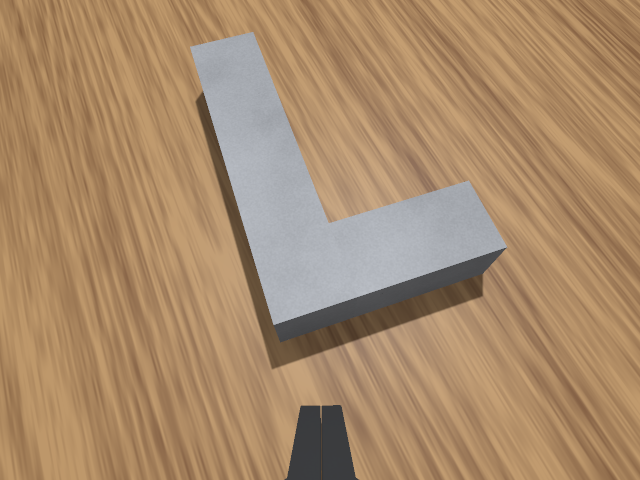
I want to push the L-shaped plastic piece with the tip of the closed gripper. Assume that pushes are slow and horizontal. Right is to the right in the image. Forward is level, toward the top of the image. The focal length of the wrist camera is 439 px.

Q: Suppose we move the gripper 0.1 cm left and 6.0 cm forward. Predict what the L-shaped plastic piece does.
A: It slides along with almost no turn.
